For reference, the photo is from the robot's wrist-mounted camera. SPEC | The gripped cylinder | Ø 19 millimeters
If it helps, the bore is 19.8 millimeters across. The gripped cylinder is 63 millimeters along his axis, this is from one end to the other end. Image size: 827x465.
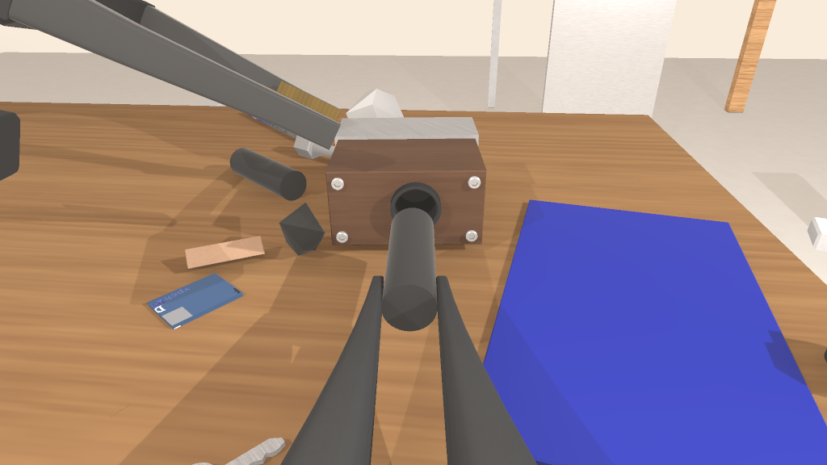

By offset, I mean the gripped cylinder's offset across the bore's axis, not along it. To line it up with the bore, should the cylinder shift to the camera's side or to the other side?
the camera's side

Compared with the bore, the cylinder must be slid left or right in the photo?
Right
